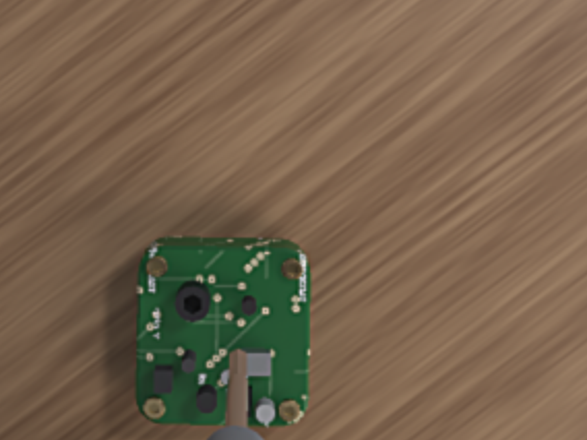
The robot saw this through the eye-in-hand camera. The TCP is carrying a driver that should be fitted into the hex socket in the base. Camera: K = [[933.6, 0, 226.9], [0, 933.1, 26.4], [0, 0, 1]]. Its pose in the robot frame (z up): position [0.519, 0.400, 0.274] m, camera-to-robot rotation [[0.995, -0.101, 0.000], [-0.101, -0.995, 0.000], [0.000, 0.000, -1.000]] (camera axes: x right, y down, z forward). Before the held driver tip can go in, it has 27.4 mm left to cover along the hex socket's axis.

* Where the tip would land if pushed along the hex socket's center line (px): [237, 321]
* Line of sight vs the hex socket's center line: 16.7 deg
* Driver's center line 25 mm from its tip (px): [236, 425]
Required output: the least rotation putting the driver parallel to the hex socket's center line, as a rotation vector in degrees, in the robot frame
[-14, 3, 0]
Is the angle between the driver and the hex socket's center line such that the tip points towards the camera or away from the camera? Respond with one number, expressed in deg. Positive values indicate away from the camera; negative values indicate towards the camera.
-14.7
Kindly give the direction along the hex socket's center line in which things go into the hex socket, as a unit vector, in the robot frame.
[0.00, 0.00, -1.00]
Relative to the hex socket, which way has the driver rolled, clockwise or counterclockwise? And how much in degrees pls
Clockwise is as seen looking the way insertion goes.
Hard to tell from this view: probably between 12.0 deg clockwise and 16.0 deg counterclockwise. I'd look again from closer, or from another side.
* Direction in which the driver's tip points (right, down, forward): [0.03, -0.25, 0.97]
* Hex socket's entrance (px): [192, 304]
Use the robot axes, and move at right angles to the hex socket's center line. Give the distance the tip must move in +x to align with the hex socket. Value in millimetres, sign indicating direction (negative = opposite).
-11.5
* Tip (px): [238, 356]
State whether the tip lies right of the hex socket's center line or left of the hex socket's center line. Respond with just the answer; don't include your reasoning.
Right
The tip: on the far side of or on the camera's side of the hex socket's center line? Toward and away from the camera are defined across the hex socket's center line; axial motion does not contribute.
Far side
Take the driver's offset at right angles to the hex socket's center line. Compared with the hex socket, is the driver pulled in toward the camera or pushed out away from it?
Pushed out
